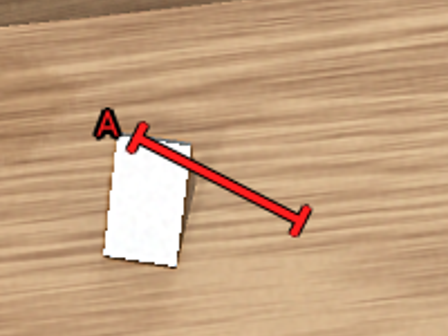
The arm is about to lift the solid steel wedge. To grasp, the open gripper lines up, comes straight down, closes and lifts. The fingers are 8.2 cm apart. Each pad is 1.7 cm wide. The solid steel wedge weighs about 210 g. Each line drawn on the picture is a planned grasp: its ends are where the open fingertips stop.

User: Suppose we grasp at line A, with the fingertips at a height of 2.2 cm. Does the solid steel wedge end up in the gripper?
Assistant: No.
